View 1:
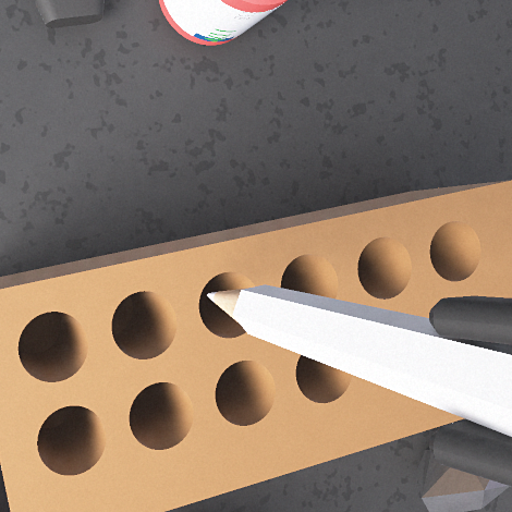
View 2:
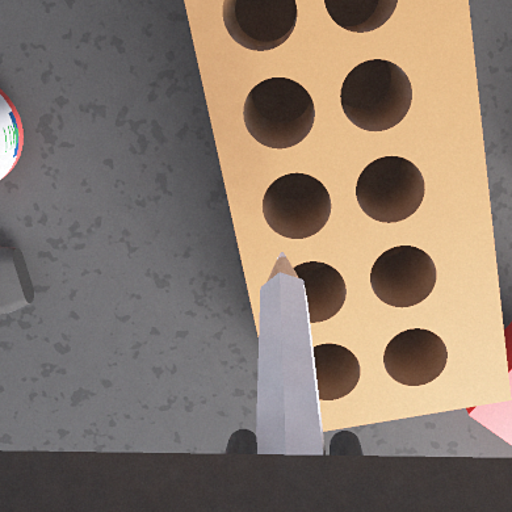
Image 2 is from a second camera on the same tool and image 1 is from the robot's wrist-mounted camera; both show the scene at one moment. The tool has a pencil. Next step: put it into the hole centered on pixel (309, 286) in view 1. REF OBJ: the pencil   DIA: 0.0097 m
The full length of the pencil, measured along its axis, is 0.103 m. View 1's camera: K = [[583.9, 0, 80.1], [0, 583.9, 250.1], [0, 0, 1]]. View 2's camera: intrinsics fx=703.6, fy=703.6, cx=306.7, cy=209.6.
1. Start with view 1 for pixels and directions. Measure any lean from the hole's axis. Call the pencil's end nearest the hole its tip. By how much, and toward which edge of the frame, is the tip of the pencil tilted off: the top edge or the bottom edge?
2° toward the top edge
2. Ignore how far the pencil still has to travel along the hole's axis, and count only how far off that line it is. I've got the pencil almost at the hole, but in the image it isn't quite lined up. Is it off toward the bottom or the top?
bottom
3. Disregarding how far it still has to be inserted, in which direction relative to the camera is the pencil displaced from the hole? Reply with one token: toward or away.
toward
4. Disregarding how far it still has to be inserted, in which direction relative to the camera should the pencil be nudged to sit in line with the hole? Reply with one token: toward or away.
away
